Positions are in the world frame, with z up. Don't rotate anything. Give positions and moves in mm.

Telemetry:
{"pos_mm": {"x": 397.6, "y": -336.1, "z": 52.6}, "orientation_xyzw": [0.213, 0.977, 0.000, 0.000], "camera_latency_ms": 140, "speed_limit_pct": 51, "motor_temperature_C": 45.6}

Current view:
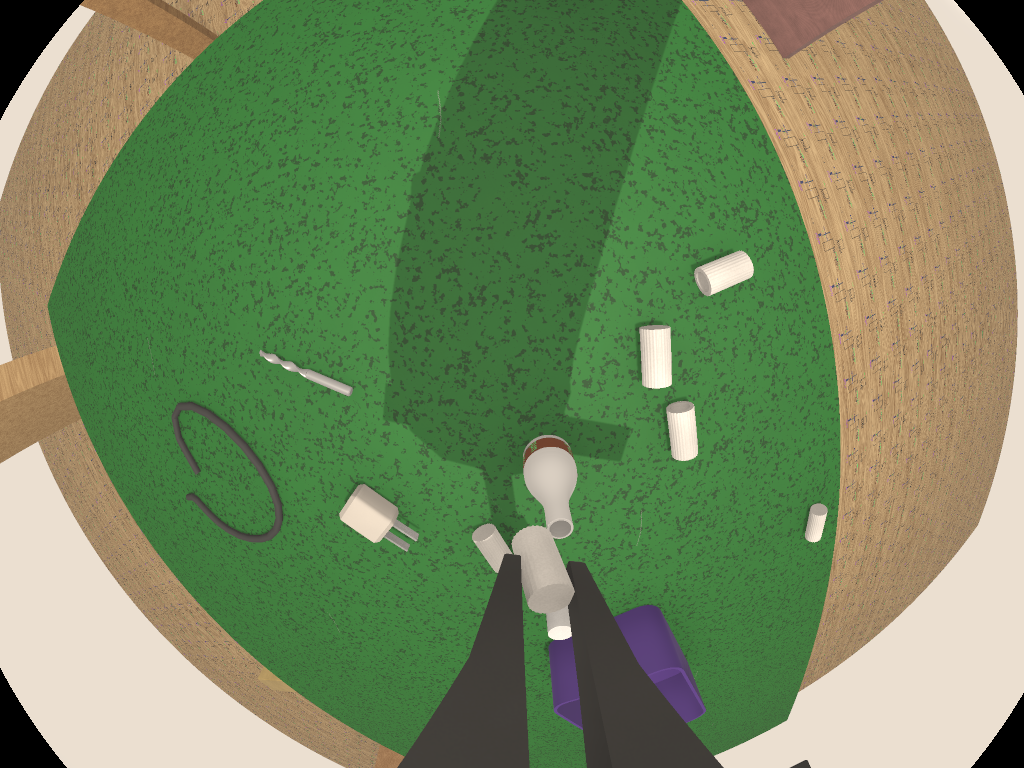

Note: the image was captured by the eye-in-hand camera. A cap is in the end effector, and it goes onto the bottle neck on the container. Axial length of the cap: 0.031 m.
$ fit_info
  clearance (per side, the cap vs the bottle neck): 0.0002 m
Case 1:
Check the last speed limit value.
51%
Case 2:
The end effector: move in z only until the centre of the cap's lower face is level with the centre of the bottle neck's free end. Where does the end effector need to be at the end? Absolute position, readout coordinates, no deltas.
{"x": 397.6, "y": -336.1, "z": 44.3}
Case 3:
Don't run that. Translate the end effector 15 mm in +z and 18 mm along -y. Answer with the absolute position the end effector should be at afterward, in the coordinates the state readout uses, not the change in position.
{"x": 397.6, "y": -354.1, "z": 67.6}
